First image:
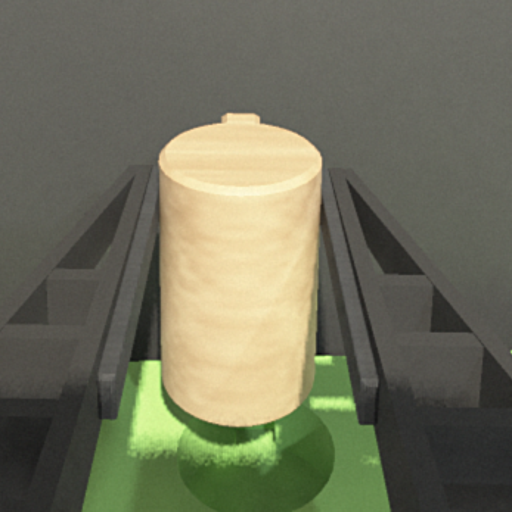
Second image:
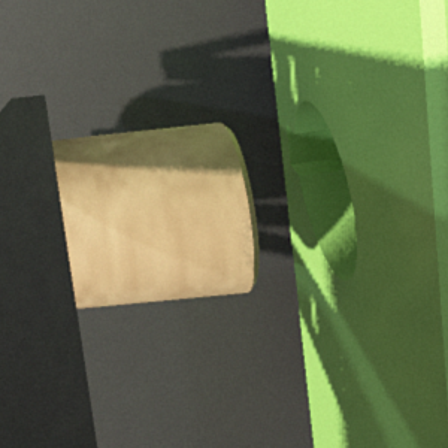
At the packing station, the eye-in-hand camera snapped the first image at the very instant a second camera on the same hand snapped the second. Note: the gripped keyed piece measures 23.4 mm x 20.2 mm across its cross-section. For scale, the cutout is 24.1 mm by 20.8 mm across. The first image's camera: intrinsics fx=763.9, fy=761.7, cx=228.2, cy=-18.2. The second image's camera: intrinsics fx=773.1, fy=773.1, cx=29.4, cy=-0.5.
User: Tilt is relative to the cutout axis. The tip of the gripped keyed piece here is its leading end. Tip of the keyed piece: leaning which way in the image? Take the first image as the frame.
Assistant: Left

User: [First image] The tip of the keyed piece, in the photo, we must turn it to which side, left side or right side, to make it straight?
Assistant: right

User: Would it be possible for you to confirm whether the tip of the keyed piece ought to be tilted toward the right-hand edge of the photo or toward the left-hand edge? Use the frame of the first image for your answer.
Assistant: It ought to be tilted toward the right-hand edge.

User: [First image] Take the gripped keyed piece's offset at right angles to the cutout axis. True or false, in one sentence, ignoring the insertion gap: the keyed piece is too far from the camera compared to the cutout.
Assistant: True, it is too far from the camera.

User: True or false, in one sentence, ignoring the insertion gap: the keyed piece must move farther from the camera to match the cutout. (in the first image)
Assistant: False, it must not move farther from the camera.

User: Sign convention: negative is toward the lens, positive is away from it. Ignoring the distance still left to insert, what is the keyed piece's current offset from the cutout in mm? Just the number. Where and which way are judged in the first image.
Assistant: 2.6

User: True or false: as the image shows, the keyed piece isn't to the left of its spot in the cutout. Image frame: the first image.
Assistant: False

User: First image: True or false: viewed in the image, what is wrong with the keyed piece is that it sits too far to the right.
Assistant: False
